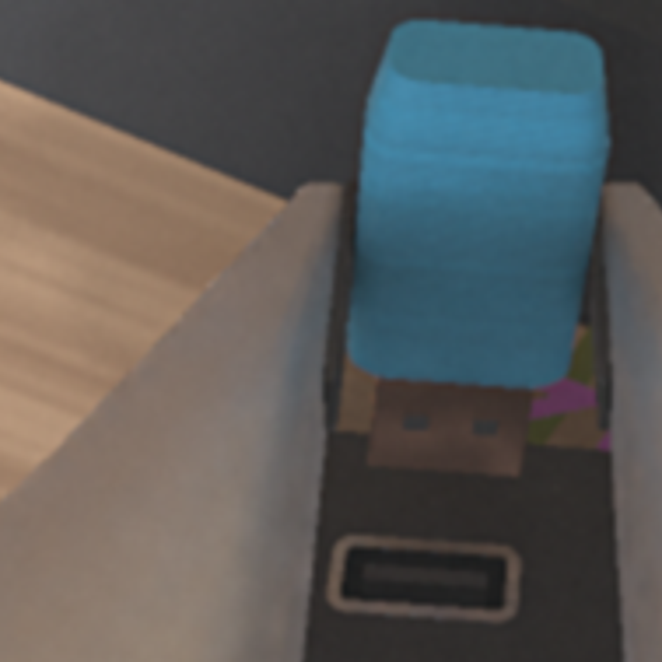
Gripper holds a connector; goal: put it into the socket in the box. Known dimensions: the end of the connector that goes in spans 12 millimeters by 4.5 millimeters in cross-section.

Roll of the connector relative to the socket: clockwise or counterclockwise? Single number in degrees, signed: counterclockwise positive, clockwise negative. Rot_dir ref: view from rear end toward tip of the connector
+3

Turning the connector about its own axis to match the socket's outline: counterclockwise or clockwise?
clockwise

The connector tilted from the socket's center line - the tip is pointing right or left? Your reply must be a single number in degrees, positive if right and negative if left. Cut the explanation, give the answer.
-3

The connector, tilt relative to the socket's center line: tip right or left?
left

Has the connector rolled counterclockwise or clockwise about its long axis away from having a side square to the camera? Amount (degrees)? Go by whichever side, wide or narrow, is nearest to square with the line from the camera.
counterclockwise, 4°

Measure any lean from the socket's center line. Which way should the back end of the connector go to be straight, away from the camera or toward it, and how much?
Away from the camera, 6 degrees.

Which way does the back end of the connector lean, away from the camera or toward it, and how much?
Toward the camera, 6 degrees.

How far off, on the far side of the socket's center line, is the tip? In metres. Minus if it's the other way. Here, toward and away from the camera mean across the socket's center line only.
+0.0066

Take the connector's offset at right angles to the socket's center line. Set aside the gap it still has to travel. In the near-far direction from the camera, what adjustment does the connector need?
Move it nearer the camera.

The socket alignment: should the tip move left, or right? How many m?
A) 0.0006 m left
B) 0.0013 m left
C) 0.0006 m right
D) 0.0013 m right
B

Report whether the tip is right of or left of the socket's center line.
right
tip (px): x=445, y=448
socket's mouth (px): x=424, y=577
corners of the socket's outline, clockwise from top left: x=346, y=544, x=508, y=556, x=505, y=612, x=337, y=600
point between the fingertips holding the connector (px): x=472, y=204
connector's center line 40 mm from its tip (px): x=495, y=67
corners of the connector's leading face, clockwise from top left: x=371, y=419, x=521, y=430, x=521, y=478, x=367, y=467
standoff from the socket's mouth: 0.0069 m
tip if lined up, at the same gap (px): x=426, y=514
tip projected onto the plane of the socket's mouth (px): x=443, y=511
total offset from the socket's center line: 0.0067 m
